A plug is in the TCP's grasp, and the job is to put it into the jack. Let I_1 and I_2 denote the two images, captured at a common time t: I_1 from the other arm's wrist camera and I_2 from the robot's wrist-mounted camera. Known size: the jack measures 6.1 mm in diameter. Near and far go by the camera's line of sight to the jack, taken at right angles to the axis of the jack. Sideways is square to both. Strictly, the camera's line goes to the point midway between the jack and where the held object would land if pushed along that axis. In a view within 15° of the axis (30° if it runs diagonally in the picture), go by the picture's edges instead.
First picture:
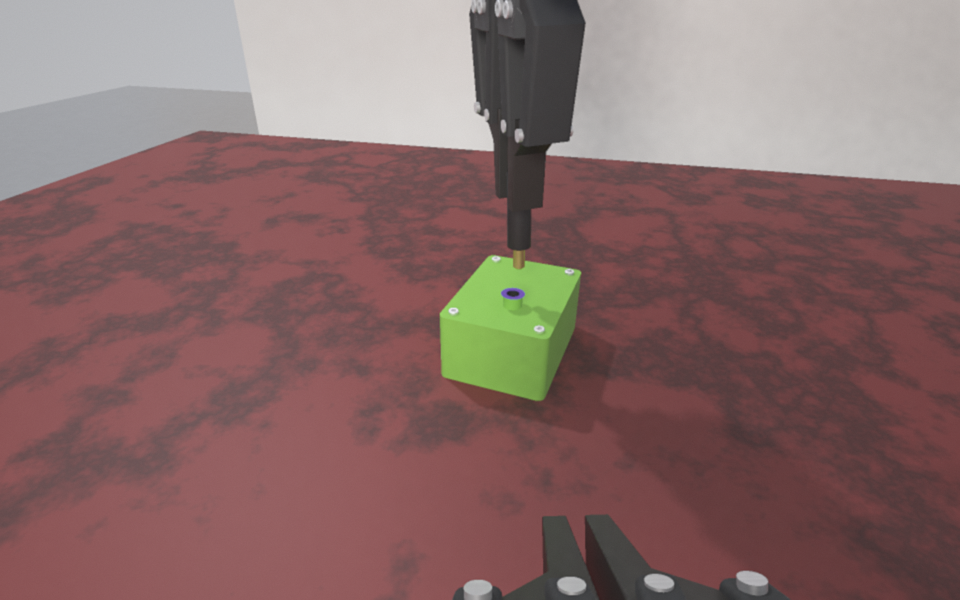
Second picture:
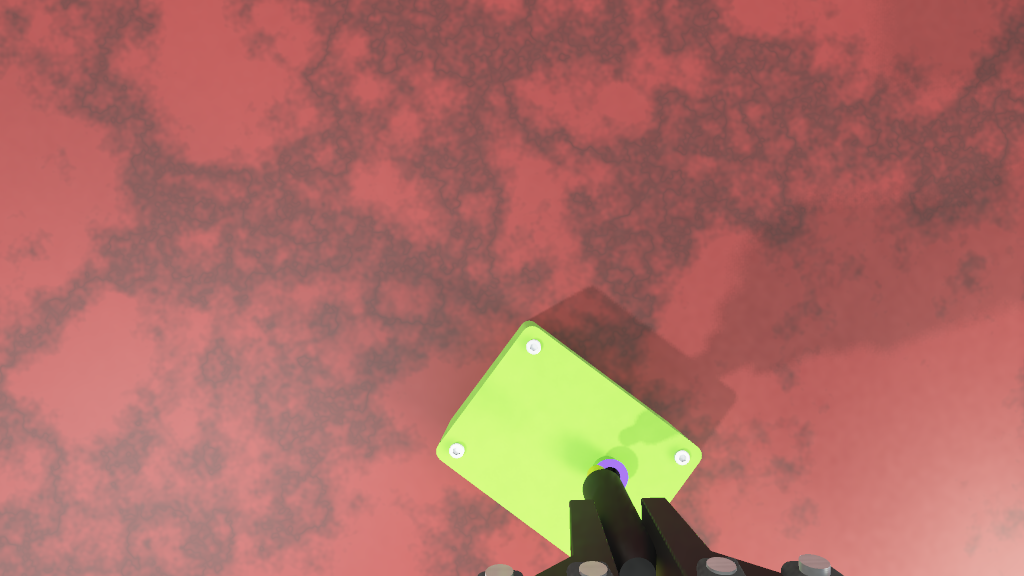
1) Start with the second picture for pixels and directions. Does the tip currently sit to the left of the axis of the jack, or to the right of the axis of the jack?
left

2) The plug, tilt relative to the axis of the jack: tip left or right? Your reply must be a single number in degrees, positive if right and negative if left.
1

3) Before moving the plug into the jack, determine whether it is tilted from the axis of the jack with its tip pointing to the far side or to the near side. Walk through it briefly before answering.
Tip at (596, 473)
30 mm back along its center line: (616, 522)
If it were straight, that would be at (616, 517)
The difference has a component of 4.9 px to the far side
At about 4.44 px/mm, that's 4.9 / 4.44 = 1.1 mm
Its tail end leans asin(1.1 / 30) = 2° that way, so its tip points to the near side
Answer: near side

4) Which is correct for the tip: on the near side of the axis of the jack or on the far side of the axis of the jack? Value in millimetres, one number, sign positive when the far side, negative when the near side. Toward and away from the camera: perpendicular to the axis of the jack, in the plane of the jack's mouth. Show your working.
The second picture: tip at (596, 473), jack at (610, 477)
The first picture: tip at (518, 267), jack at (513, 293)
Let g be the gap along the axis, d the offset away from the second picture's camera, and s the offset to the right in the second picture
s ≈ -3.1 mm
In the second picture it looks -2.5 mm out along the axis: 0.35 g + 0.94 d + 0.02 s = -2.5
In the first picture it looks 12.0 mm out along the axis: 0.87 g - 0.36 d - 0.34 s = 12.0
Solving: g = 10.0 mm, d = -6.3 mm
Answer: -6.3
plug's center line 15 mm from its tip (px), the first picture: (519, 237)
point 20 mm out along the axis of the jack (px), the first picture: (514, 253)
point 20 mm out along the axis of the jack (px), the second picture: (623, 502)
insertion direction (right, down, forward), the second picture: [-0.01, 0.02, 1.00]
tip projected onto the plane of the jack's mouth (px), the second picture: (591, 462)
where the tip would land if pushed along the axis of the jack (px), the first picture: (517, 286)

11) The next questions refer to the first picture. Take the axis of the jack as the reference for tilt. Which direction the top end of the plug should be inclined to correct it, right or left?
It should be inclined to the right.

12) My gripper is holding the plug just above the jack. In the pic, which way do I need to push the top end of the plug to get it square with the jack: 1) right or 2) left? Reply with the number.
1
